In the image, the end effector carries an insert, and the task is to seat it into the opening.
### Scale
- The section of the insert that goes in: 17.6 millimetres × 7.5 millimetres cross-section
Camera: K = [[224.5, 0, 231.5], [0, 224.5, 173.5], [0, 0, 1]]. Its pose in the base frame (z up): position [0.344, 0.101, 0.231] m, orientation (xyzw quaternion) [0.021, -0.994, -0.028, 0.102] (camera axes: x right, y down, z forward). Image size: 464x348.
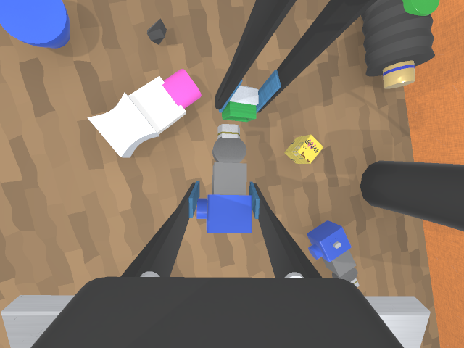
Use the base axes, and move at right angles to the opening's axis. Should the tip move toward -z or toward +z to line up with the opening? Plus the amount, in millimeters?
Hard to tell from this view: probably between 6.0 mm -z and 5.0 mm +z. A closer look or another angle would help.
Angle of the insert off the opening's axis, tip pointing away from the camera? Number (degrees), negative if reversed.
6.5
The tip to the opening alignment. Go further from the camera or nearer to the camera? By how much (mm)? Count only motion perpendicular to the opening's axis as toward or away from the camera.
Can't tell exactly from this view: somewhere between 3.0 mm nearer and 11.0 mm further. I'd look again from closer, or from another side.
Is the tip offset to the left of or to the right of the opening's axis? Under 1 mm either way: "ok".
left
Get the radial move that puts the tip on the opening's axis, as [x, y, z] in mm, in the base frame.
[-8.0, -0.4, -0.7]
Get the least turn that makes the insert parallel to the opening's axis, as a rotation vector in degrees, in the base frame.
[-6, -1, 4]
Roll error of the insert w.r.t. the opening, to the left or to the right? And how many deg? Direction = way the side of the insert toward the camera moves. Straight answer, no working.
left, 21.1°
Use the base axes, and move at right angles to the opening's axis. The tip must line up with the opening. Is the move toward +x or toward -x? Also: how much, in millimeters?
-x, 8.0 mm
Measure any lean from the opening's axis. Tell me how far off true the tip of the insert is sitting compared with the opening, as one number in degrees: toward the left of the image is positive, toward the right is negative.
-2.2°
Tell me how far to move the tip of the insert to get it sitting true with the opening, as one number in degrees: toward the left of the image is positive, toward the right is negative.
2.2°
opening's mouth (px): (239, 119)
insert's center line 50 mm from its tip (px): (228, 190)
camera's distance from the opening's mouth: 18.2 cm
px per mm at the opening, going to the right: 1.3
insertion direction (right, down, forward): [-0.02, -1.00, 0.00]
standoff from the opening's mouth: 5.4 mm
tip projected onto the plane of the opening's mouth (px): (229, 118)
